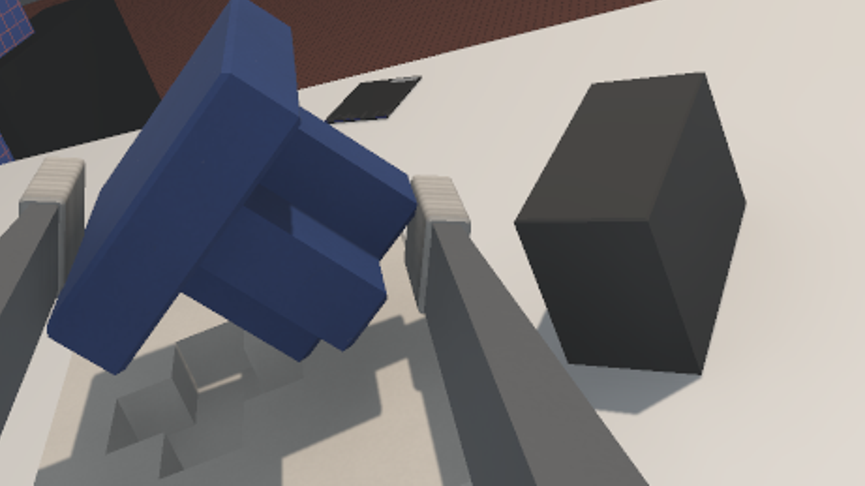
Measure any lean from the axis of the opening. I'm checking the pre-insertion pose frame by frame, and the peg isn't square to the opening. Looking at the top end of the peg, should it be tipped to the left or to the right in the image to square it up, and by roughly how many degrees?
To the right, about 32°

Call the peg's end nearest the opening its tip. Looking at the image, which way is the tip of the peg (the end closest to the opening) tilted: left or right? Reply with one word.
right

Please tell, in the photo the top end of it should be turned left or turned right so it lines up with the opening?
right

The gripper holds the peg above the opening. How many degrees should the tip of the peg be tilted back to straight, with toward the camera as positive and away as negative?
-10°

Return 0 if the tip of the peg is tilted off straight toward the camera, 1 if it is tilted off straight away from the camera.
0

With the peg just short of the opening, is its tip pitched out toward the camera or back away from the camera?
Out toward the camera

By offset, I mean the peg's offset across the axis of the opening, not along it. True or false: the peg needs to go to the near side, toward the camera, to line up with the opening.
False

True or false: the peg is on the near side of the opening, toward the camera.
True

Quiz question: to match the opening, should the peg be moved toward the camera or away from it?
Away from it

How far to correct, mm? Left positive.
33.7 mm
